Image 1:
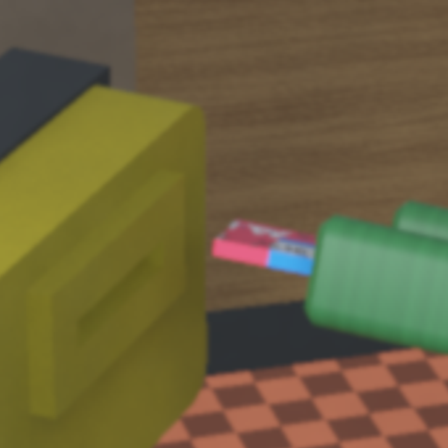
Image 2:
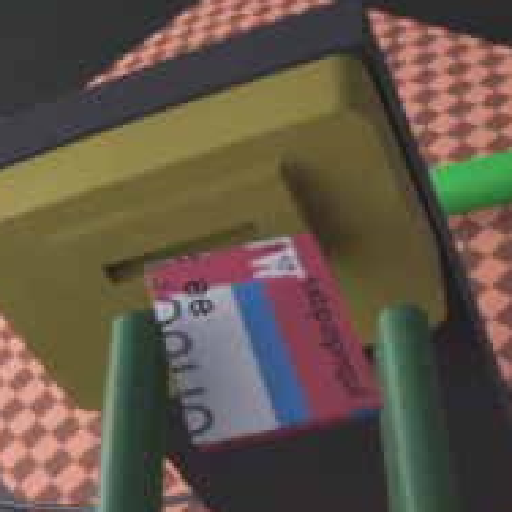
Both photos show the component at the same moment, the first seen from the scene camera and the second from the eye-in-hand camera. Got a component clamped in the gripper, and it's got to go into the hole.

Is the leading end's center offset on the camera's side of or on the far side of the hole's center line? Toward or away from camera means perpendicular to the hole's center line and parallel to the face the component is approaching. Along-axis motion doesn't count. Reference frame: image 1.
Far side
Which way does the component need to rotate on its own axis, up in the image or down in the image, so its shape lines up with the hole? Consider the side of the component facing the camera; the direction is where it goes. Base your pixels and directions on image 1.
Down
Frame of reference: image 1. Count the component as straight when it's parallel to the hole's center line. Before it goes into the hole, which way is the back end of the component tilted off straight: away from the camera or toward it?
The back end is tilted 16° away from the camera.
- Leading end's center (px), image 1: [224, 236]
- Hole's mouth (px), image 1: [121, 293]
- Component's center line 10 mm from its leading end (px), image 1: [297, 251]
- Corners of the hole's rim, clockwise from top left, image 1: [77, 321], [163, 239], [163, 266], [77, 349]
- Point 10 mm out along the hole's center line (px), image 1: [190, 307]
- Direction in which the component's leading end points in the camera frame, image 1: [-0.98, -0.20, -0.01]
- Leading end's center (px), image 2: [229, 252]
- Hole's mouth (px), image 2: [181, 254]
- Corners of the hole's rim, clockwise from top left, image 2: [101, 267], [254, 221], [264, 240], [113, 285]
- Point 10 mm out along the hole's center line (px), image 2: [175, 299]
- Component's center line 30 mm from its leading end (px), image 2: [286, 416]
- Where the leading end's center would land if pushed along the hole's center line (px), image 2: [233, 208]
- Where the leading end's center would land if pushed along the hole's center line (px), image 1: [157, 222]
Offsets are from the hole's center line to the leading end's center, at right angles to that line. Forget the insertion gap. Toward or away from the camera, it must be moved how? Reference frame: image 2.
Away from the camera
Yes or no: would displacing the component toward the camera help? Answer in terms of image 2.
No
